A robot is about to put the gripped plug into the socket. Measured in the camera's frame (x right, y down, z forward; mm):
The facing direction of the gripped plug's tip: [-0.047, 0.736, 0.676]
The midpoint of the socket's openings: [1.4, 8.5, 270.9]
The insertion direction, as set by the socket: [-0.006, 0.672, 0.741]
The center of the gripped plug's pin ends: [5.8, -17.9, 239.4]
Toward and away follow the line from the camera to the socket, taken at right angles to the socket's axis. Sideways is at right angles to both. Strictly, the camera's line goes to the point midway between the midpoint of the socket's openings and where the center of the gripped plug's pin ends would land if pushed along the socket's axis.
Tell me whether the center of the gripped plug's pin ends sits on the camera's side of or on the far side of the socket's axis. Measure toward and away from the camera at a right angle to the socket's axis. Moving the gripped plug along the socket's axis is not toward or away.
Camera's side
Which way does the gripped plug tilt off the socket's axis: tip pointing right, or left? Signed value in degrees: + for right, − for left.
-2
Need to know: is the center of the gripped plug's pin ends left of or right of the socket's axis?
Right
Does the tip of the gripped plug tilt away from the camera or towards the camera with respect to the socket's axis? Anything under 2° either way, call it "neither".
Towards
